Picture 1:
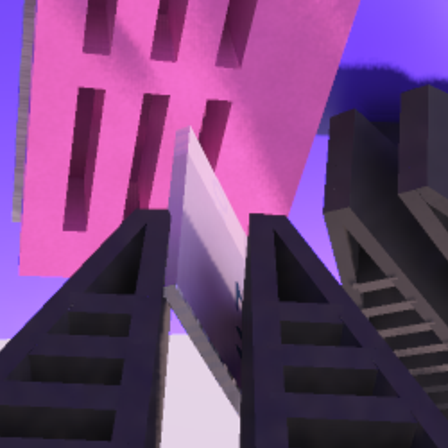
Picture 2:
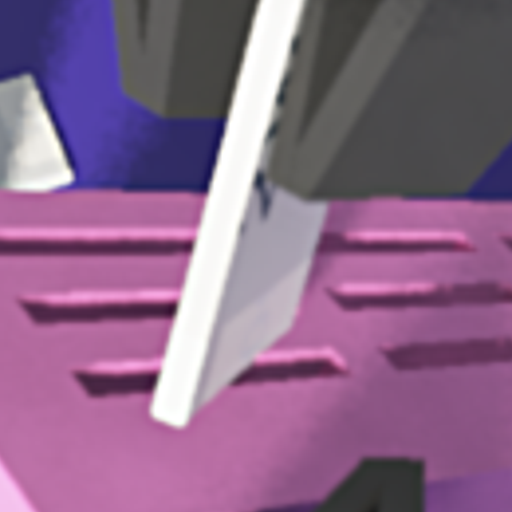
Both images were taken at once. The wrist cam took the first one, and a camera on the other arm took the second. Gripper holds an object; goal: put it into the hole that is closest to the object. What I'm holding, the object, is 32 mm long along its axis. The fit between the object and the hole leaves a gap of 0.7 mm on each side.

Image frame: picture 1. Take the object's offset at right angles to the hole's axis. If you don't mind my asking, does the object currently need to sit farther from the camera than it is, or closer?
closer
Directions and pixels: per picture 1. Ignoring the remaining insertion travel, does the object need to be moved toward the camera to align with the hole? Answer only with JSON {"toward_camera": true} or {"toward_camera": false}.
{"toward_camera": true}
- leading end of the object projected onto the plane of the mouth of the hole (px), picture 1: (214, 182)
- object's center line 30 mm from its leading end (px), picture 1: (210, 344)
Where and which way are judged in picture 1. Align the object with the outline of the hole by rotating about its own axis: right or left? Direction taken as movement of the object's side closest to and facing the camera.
right
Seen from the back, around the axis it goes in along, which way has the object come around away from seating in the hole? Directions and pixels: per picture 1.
Counterclockwise
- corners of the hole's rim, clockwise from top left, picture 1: (207, 98), (232, 101), (198, 238), (175, 236)
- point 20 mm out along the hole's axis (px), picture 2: (311, 154)
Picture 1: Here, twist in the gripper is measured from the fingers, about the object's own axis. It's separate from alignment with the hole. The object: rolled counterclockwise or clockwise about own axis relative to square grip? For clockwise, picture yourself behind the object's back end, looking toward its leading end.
counterclockwise
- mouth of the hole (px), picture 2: (220, 371)
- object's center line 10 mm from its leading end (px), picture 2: (262, 249)
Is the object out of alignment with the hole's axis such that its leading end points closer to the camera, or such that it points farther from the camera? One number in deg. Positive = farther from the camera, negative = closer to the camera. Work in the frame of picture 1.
4
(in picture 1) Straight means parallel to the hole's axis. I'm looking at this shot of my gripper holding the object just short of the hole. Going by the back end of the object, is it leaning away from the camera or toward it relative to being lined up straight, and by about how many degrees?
Toward the camera, 4°
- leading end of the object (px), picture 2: (228, 367)
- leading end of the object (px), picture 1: (216, 191)
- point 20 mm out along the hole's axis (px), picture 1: (222, 269)
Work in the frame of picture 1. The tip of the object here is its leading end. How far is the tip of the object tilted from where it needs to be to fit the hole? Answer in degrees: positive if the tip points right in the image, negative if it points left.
+9°
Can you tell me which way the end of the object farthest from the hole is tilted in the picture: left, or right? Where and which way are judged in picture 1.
Left
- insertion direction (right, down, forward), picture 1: [-0.15, -0.67, 0.73]
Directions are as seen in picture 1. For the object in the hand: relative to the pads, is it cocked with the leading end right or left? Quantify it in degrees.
0°
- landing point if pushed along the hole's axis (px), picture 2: (219, 389)
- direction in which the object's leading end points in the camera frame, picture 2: [-0.33, 0.84, 0.43]
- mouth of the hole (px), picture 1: (202, 173)
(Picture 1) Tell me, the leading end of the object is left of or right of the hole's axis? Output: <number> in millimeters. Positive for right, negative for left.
1
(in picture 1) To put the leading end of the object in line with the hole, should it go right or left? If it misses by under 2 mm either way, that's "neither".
neither
